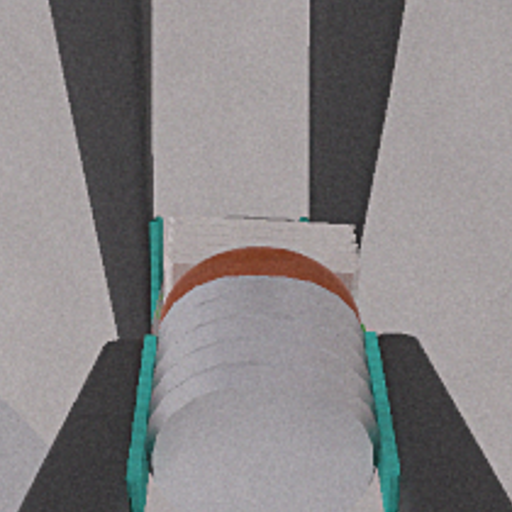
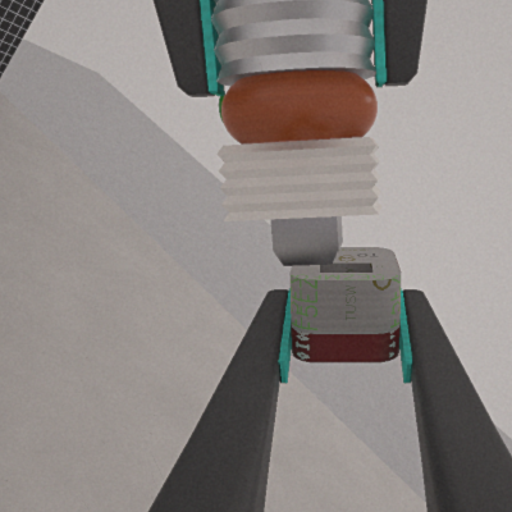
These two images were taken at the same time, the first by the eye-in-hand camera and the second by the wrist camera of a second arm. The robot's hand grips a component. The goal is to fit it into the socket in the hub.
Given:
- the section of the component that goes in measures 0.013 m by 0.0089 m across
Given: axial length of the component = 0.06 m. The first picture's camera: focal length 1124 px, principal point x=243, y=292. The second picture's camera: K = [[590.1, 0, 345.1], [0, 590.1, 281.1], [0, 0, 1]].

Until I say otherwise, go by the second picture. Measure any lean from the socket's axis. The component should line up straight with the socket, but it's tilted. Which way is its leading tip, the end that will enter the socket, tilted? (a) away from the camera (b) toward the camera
b

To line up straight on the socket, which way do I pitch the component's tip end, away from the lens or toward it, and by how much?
Away from the lens, 4°

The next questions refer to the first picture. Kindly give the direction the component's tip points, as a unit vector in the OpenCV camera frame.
[0.00, -0.53, 0.85]

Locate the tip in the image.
x=258, y=234

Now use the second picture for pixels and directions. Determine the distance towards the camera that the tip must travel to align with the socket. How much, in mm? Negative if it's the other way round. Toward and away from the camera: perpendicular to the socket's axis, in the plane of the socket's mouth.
-28.5

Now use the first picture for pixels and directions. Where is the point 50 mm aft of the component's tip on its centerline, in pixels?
x=262, y=415

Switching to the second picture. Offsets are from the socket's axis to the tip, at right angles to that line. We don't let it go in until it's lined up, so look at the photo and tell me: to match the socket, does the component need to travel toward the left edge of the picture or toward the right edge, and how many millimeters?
Toward the right edge, 8.1 mm

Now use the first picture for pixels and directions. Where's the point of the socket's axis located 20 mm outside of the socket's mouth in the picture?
x=216, y=410

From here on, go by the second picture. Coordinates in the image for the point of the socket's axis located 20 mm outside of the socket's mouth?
x=345, y=188

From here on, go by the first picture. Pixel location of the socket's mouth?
x=224, y=351

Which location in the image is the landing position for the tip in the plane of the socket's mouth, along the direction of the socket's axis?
x=260, y=213

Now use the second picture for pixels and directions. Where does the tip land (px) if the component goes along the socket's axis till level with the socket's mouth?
x=310, y=302

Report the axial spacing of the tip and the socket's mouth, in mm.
8.7 mm

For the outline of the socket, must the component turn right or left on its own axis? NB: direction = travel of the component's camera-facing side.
Right

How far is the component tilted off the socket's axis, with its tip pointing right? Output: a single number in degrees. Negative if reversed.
3

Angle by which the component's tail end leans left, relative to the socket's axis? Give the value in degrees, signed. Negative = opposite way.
3

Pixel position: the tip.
x=310, y=262

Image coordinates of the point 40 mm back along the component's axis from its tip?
x=296, y=55

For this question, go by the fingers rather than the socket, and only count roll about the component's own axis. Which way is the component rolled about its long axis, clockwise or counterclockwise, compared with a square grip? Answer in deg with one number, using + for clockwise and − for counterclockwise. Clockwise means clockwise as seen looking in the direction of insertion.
5

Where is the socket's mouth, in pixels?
x=345, y=267
